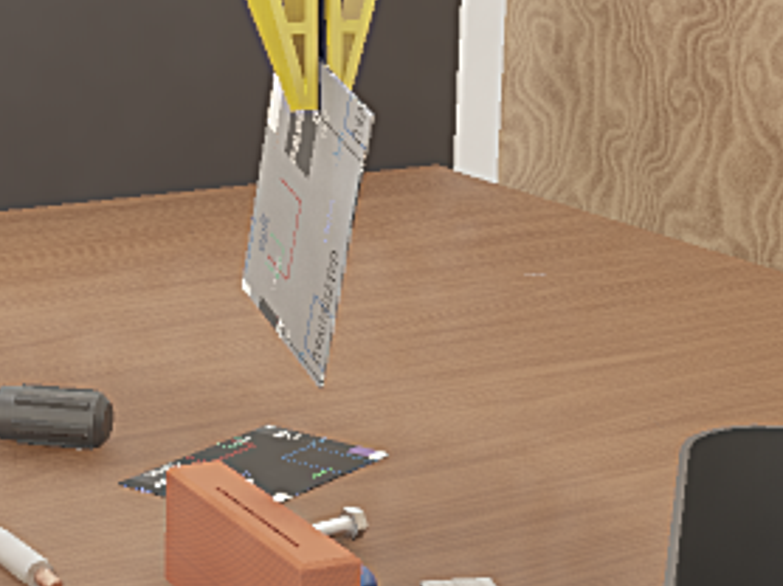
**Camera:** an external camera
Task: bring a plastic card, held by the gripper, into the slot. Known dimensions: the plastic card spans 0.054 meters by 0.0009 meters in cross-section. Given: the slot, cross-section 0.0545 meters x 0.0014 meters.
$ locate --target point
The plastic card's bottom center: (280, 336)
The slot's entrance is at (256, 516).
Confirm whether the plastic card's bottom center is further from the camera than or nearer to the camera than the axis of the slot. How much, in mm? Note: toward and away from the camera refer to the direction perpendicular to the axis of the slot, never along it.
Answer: Can't tell exactly from this view: somewhere between 14.0 mm further and 24.0 mm further. I'd look again from closer, or from another side.
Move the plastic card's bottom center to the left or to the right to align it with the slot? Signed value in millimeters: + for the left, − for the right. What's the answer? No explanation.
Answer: +6.0
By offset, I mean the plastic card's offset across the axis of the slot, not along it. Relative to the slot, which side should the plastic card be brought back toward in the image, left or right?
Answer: Left
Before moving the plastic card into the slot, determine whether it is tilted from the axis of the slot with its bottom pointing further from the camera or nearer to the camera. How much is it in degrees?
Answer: 17° further
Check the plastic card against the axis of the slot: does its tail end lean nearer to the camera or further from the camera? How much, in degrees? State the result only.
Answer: 17° nearer
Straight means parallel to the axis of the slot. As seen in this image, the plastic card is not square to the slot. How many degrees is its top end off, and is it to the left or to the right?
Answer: 7 degrees, to the right
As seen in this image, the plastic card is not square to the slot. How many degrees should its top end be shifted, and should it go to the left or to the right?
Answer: 7 degrees, to the left
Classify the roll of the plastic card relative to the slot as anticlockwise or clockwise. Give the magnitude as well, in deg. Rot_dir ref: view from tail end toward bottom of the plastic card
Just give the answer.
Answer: 0°
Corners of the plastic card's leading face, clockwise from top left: (243, 289), (246, 289), (320, 386), (317, 386)
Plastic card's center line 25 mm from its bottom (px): (293, 262)
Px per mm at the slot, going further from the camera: 1.2
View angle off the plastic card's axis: 58°
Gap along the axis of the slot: 48.1 mm
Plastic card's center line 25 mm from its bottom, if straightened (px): (282, 251)
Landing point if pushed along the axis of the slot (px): (277, 494)
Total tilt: 19°
